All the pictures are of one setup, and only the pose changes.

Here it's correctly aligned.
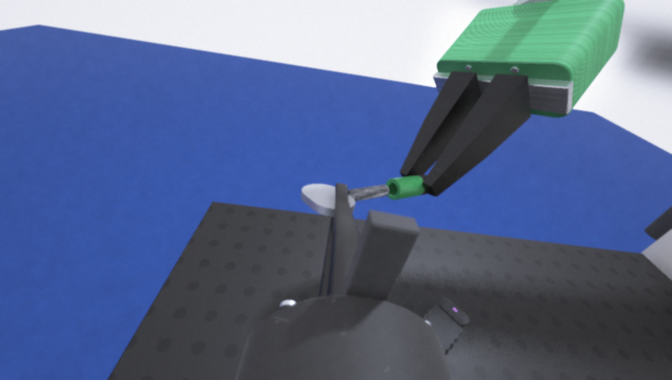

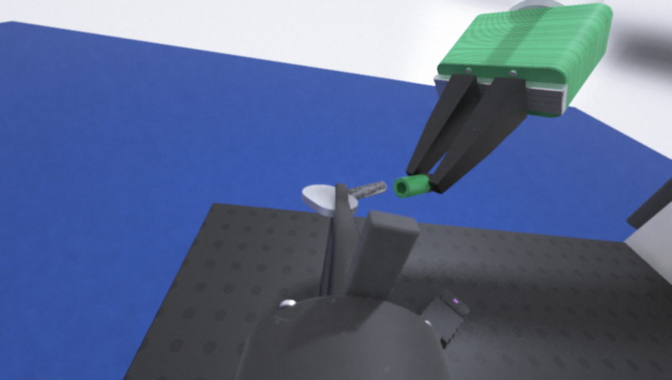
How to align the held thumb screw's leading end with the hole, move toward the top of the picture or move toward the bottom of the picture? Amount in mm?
down, 3.1 mm
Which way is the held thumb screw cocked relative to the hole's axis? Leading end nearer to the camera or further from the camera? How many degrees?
further, 2°
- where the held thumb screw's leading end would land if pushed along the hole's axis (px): [400, 183]
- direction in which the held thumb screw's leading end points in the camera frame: [0.76, -0.17, 0.63]

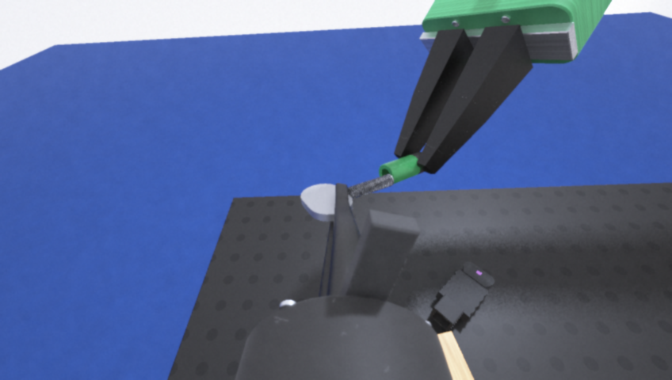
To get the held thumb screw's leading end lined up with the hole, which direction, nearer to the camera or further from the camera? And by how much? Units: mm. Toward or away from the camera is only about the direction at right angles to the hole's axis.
further, 6.1 mm
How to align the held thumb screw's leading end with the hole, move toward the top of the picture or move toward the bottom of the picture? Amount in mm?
up, 3.9 mm
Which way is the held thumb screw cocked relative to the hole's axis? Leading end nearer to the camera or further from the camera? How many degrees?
nearer, 4°
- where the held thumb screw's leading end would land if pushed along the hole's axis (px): [393, 178]
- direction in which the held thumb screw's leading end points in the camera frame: [0.88, -0.28, 0.39]

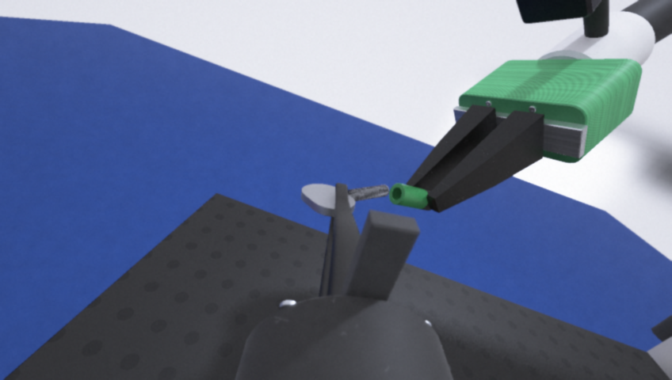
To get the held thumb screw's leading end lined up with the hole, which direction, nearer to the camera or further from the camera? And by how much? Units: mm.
nearer, 1.3 mm
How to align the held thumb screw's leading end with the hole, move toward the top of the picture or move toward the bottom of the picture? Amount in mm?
down, 0.5 mm
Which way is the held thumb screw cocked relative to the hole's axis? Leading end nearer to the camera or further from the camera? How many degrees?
further, 3°
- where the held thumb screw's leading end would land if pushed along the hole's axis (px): [395, 192]
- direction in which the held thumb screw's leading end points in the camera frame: [0.82, -0.11, 0.57]

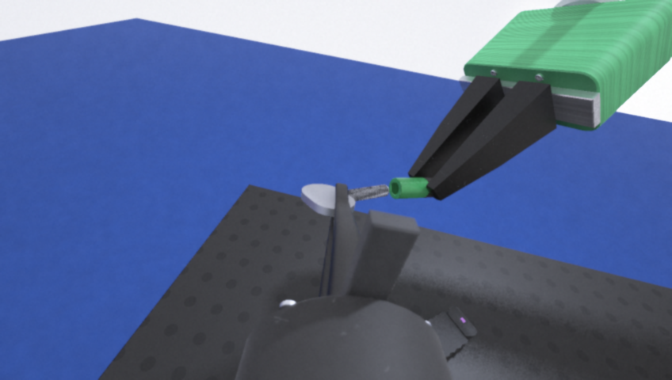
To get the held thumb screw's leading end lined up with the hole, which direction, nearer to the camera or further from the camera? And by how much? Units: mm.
further, 5.6 mm
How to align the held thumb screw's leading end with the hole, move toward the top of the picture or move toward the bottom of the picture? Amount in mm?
up, 1.2 mm
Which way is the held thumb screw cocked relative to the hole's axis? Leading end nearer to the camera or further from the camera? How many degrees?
further, 10°
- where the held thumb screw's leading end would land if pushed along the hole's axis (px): [399, 190]
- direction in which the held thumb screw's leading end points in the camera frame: [0.82, -0.11, 0.57]

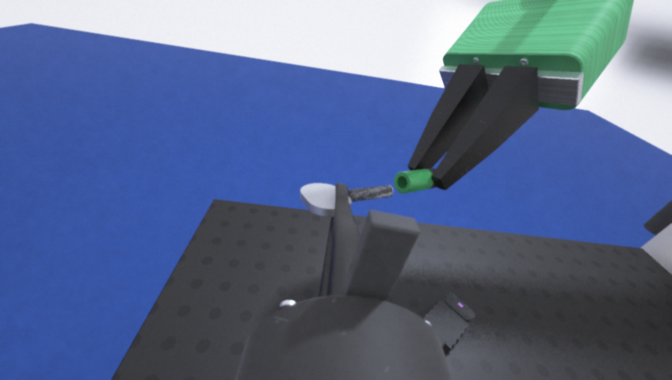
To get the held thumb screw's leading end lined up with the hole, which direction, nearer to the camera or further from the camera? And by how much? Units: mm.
further, 0.2 mm
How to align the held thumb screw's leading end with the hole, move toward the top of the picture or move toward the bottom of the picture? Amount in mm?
up, 4.1 mm
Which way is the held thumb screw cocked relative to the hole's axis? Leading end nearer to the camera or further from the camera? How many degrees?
nearer, 9°
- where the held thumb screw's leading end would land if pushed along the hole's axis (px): [402, 188]
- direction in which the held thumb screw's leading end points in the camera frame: [0.90, -0.09, 0.43]

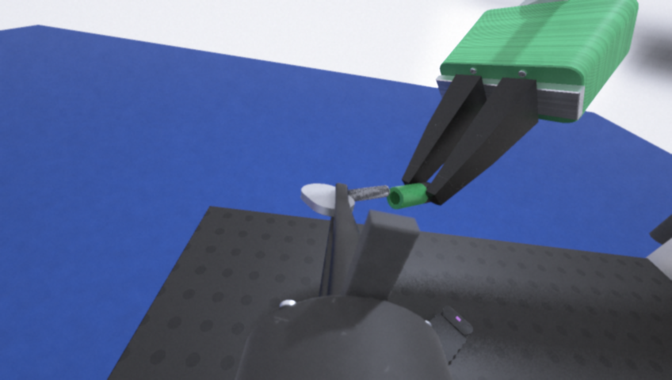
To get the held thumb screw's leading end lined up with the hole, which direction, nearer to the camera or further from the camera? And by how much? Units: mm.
nearer, 5.0 mm
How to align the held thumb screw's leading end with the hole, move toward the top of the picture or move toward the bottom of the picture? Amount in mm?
down, 5.5 mm
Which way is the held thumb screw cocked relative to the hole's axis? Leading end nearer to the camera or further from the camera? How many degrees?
nearer, 1°
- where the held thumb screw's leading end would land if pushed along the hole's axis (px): [387, 190]
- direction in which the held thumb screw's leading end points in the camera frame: [0.83, -0.09, 0.55]

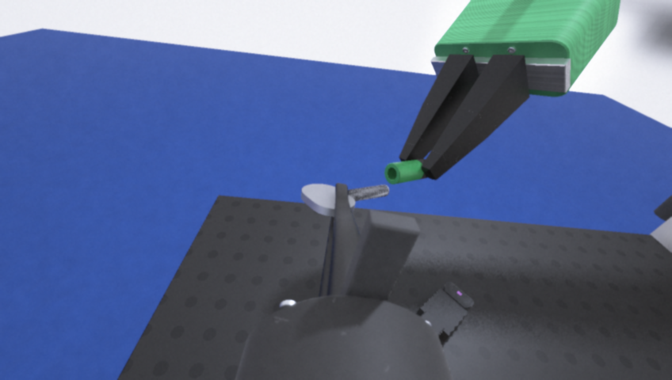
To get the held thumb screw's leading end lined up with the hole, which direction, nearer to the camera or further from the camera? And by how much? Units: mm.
further, 1.5 mm
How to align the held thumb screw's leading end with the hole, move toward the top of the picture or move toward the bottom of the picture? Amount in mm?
up, 10.2 mm
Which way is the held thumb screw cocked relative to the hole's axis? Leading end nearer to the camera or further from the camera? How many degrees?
further, 1°
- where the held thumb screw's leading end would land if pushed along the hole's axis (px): [395, 188]
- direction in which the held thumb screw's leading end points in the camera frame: [0.82, -0.11, 0.57]
